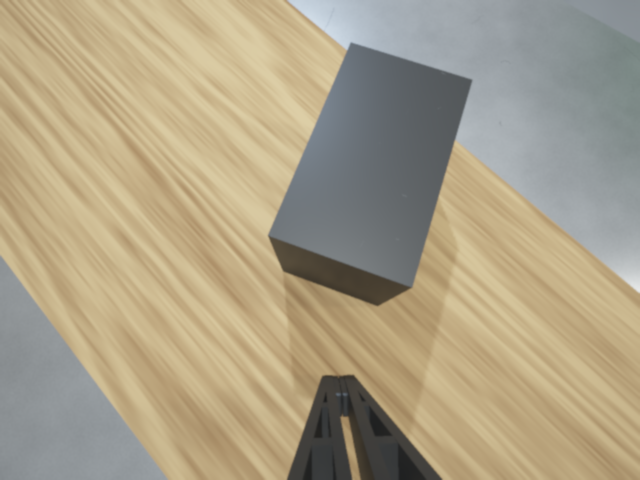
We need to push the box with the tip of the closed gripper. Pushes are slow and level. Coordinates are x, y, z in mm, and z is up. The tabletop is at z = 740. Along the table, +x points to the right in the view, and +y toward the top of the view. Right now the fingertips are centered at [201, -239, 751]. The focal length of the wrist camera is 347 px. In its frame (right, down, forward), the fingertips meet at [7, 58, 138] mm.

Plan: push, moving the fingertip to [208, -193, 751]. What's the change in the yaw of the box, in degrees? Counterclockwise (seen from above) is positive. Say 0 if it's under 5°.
0

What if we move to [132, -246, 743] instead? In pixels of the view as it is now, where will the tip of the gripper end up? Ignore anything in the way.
[168, 401]
